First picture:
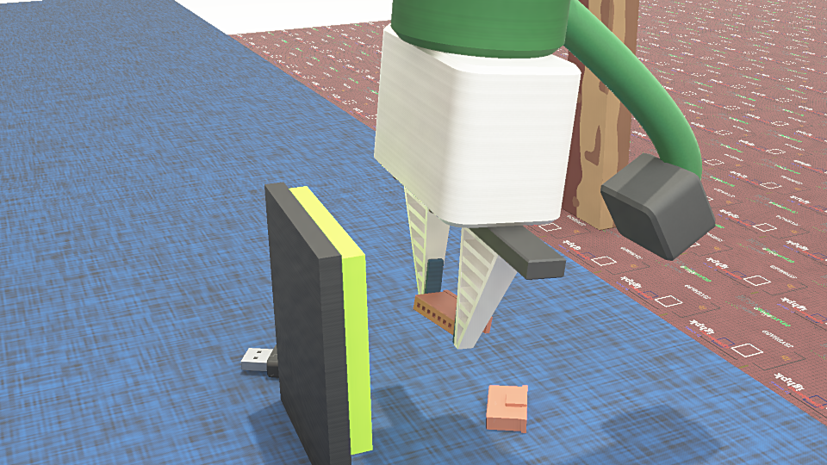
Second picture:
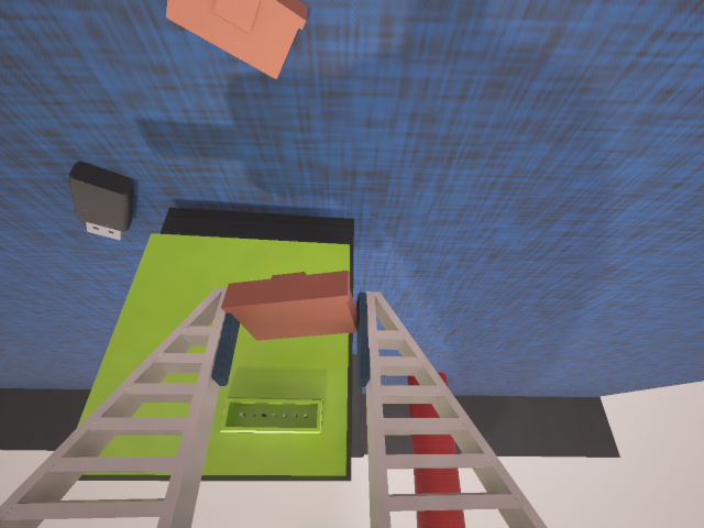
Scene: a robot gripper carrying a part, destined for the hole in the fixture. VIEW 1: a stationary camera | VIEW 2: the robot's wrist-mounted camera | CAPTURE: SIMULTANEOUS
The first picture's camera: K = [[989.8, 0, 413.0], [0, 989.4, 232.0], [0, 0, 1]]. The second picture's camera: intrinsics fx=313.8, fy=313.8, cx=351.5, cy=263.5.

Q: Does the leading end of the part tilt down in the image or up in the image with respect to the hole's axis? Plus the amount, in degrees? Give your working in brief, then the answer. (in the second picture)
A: Leading end at (307, 326)
10 mm back along its center line: (293, 303)
If it were straight, that would be at (305, 311)
The difference has a component of 8.6 px up in the image
At about 4.53 px/mm, that's 8.6 / 4.53 = 1.9 mm
Its rear end leans asin(1.9 / 10) = 11° that way, so its leading end points down in the image
=> Down, 11°

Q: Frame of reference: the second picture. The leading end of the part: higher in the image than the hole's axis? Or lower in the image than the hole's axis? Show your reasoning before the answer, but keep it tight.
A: Leading end at (307, 326), hole at (272, 414)
Gap along the axis ≈ 26.3 mm
Pushed straight in, it lands at (310, 352)
Its miss has a component of 63.2 px up in the image
Scale that way ≈ 3.61 px/mm
Offset = 63.2 / 3.61 = 17.5 mm
=> Higher

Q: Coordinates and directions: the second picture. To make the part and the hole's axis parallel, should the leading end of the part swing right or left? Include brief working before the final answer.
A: Leading end at (307, 326)
10 mm back along its center line: (293, 303)
If it were straight, that would be at (305, 311)
The difference has a component of 12.8 px left
At about 4.82 px/mm, that's 12.8 / 4.82 = 2.7 mm
Its rear end leans asin(2.7 / 10) = 16° that way, so its leading end points right
=> Left

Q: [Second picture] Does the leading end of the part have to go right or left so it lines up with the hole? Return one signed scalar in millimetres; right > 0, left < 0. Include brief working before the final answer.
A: Leading end at (307, 326), hole at (272, 414)
Gap along the axis ≈ 26.3 mm
Pushed straight in, it lands at (310, 352)
Its miss has a component of 32.2 px right
Scale that way ≈ 3.43 px/mm
Offset = 32.2 / 3.43 = 9.4 mm
=> -9.4

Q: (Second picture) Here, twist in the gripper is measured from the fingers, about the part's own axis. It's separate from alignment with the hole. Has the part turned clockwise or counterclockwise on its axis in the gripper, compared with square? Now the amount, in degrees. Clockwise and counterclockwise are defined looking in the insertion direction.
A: Clockwise, 2°
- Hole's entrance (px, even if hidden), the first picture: (351, 270)
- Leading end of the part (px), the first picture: (433, 315)
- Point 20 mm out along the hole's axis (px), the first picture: (406, 261)
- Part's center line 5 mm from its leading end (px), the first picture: (445, 313)
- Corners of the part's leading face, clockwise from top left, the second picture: (261, 320), (357, 311), (357, 333), (256, 341)
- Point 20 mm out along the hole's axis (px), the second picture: (260, 409)
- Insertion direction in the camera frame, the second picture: [-0.09, 0.48, 0.88]
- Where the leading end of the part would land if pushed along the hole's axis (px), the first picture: (361, 328)
